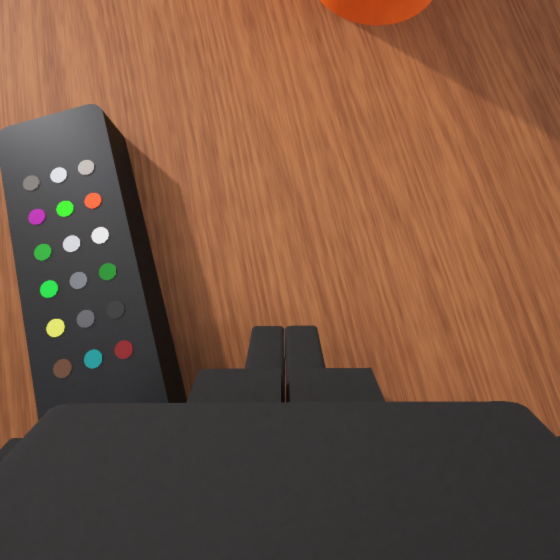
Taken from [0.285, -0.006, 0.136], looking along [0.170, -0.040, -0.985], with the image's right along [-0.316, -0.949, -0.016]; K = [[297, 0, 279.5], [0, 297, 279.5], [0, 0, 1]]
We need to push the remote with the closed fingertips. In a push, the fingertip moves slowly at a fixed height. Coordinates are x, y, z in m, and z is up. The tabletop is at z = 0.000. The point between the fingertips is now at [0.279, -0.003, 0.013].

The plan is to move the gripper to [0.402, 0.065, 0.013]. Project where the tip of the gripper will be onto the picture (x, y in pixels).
[59, 138]

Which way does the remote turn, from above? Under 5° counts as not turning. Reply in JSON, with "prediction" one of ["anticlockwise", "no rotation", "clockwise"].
{"prediction": "anticlockwise"}
